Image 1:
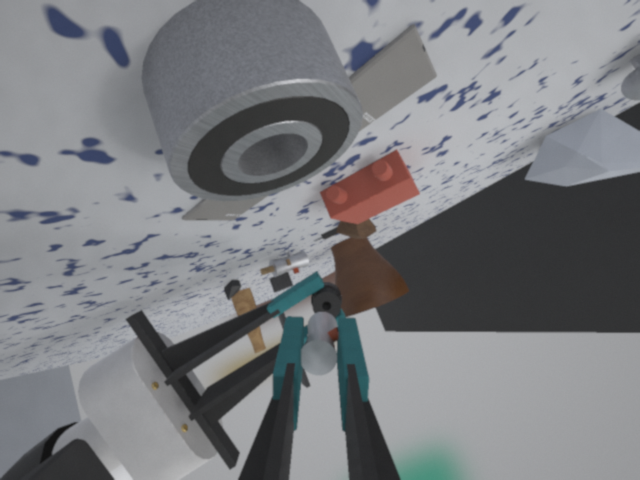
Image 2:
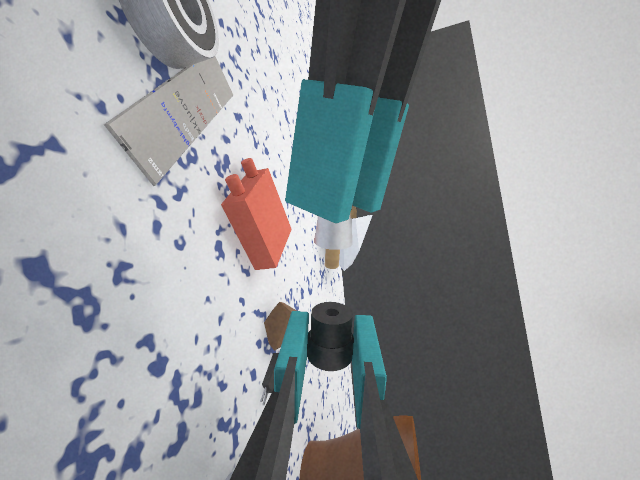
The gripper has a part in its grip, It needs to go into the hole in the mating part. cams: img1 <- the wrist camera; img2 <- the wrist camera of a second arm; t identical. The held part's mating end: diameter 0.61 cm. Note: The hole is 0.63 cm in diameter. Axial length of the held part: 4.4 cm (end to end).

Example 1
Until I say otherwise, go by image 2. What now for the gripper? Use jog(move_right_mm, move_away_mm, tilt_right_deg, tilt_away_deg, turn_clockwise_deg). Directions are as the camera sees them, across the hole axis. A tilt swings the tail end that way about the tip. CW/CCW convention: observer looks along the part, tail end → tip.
jog(1.2, 1.7, -1, 4, 0)
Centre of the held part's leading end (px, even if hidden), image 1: (323, 318)
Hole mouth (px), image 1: (326, 305)
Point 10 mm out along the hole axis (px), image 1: (326, 310)
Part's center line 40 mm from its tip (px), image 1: (318, 352)
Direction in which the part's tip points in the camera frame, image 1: [0.06, -0.12, 0.99]
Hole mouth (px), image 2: (332, 312)
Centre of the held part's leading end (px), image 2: (331, 265)
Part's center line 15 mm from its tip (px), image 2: (333, 233)
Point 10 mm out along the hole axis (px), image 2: (333, 292)
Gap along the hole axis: 24 mm
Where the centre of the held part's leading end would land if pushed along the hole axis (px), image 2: (329, 314)
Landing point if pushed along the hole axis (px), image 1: (323, 305)
